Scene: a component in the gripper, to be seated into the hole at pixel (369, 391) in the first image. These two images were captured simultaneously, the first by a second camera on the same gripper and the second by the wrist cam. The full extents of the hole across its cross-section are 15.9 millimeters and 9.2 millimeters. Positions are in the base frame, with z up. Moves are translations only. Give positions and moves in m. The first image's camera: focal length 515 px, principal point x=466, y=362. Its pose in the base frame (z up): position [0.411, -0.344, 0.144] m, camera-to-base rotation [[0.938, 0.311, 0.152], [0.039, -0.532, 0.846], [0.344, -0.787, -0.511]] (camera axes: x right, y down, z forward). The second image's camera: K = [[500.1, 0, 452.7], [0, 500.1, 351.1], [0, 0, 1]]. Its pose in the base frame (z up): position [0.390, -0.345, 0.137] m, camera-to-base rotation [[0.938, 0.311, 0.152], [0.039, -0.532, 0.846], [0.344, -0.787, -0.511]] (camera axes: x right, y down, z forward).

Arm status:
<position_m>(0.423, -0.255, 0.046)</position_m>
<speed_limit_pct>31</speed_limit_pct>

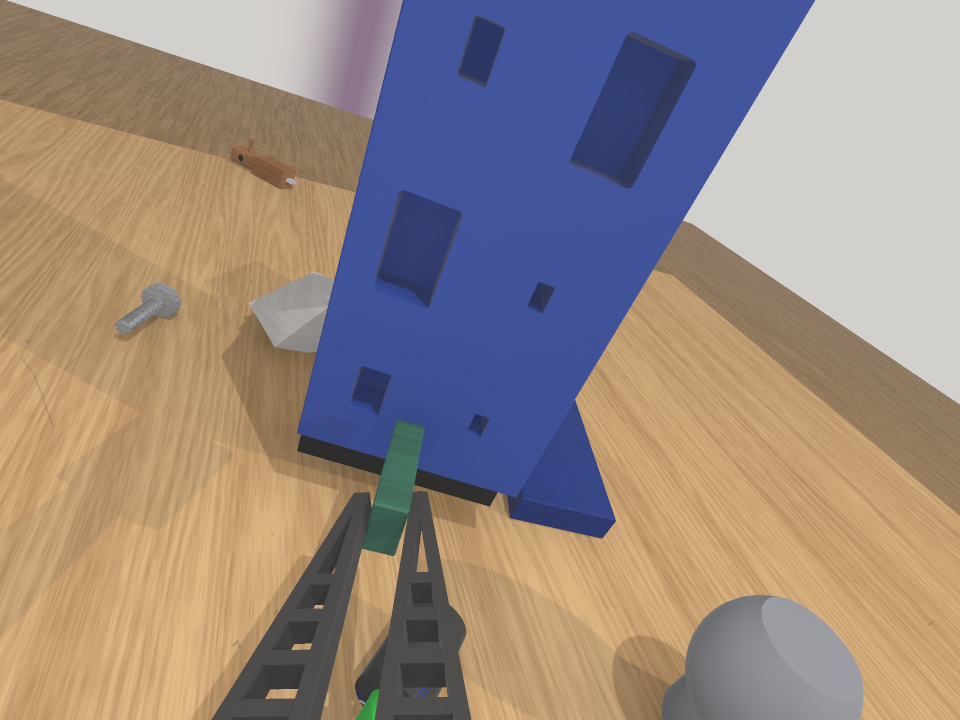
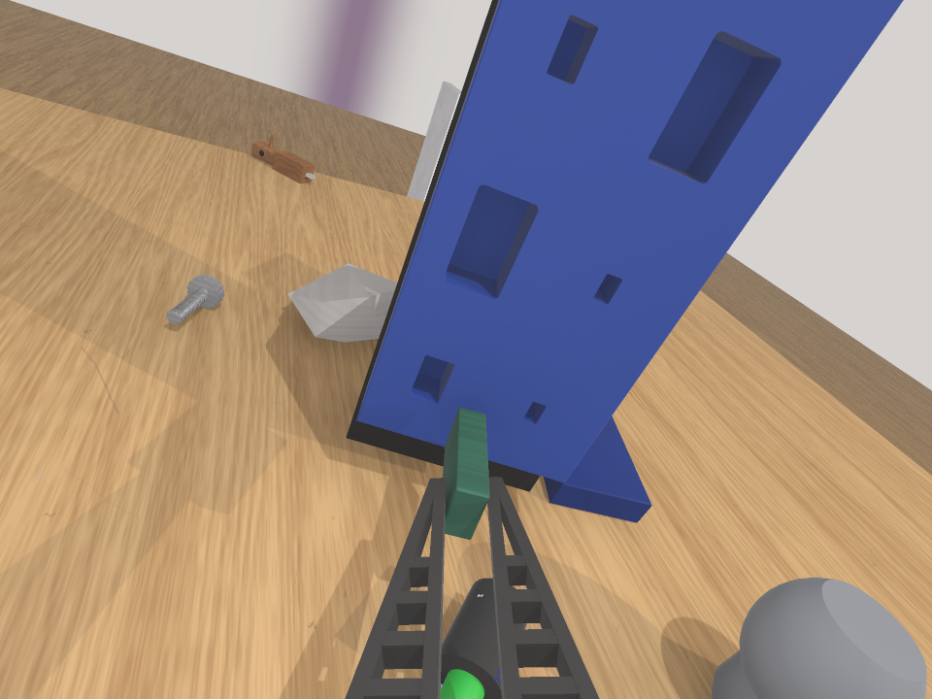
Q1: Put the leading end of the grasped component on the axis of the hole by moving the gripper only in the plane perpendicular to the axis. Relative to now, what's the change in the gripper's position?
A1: (-0.014, 0.000, 0.010)
